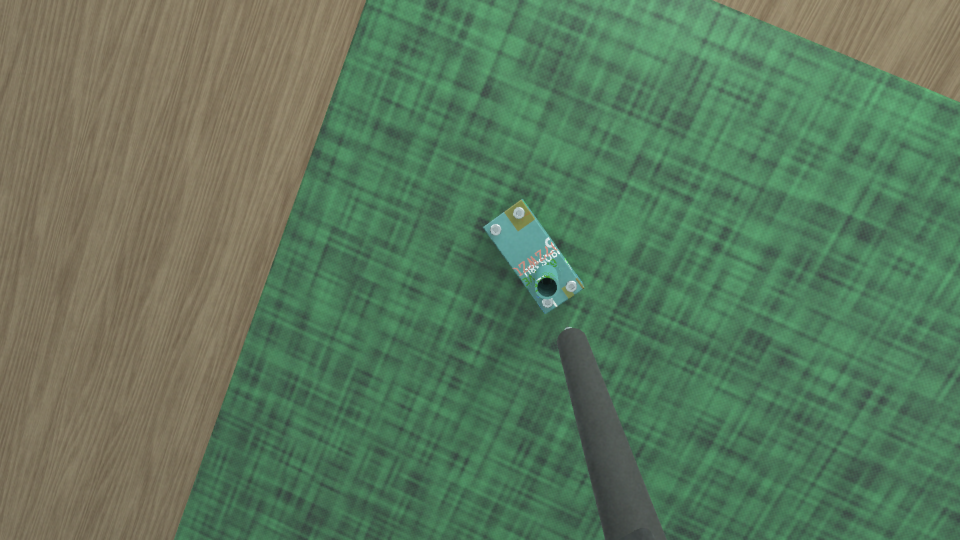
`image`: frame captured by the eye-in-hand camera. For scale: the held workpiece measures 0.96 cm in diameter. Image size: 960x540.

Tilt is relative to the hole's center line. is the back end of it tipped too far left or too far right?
right
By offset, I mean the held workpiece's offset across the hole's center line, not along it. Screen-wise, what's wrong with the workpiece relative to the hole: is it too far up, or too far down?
It's too far up on the screen.
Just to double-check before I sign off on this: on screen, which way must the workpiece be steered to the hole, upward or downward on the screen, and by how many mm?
Downward, 3.4 mm
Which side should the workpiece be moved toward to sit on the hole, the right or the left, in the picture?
left
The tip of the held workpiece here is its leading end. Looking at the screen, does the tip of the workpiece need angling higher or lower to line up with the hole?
Lower
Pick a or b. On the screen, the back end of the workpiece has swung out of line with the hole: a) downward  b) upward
a
